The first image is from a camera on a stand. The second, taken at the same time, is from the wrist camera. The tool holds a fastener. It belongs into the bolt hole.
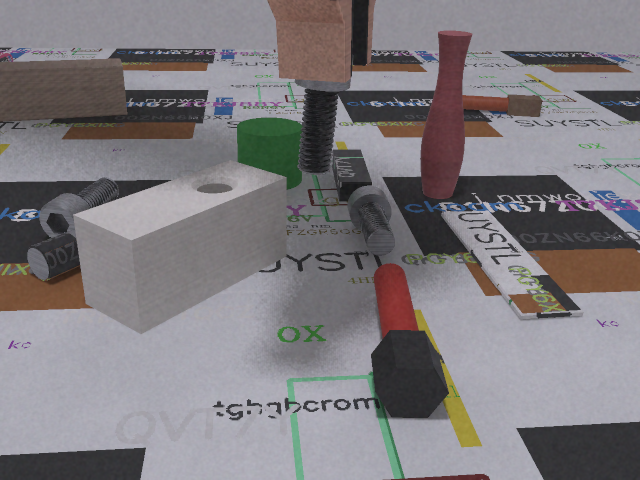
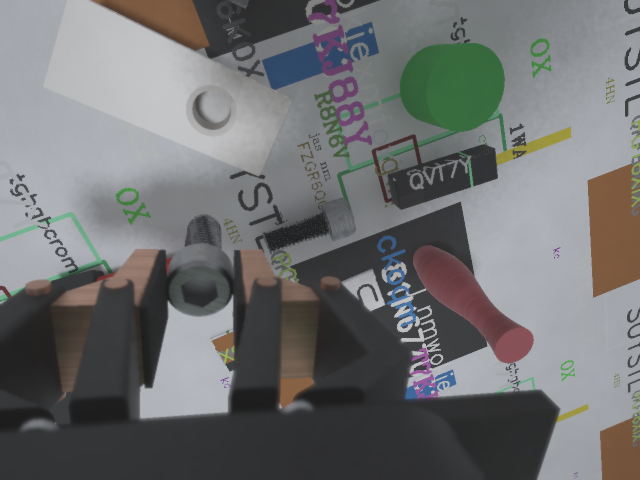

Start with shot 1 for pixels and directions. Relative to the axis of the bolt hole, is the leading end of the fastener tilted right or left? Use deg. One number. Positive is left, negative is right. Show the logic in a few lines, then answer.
Leading end at (314, 169)
30 mm back along its center line: (322, 85)
If it were straight, that would be at (316, 84)
The difference has a component of 6.2 px right
At about 2.98 px/mm, that's 6.2 / 2.98 = 2.1 mm
Its back end leans asin(2.1 / 30) = 4° that way, so its leading end points left
Answer: 4
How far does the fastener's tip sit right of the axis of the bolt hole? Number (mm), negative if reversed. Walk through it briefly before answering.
Leading end at (314, 169), bolt hole at (214, 184)
Gap along the axis ≈ 12.1 mm
Pushed straight in, it lands at (313, 200)
Its miss has a component of 98.4 px right
Scale that way ≈ 2.71 px/mm
Offset = 98.4 / 2.71 = 36.3 mm
Answer: 36.3
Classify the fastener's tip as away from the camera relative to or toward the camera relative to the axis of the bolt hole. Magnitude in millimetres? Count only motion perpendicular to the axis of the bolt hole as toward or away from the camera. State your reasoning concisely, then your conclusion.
Leading end at (314, 169), bolt hole at (214, 184)
Gap along the axis ≈ 12.1 mm
Pushed straight in, it lands at (313, 200)
Its miss has a component of 16.6 px toward the camera
Scale that way ≈ 1.0 px/mm
Offset = 16.6 / 1.0 = 16.6 mm
Answer: 16.6 mm toward
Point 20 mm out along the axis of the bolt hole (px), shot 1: (212, 133)
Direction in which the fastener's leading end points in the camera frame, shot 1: [-0.10, 0.89, 0.45]
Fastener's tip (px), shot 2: (204, 228)
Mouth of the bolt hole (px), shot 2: (211, 111)
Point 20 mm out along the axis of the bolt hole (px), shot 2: (210, 118)
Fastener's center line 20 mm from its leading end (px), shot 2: (202, 255)
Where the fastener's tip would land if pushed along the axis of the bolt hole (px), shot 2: (205, 217)
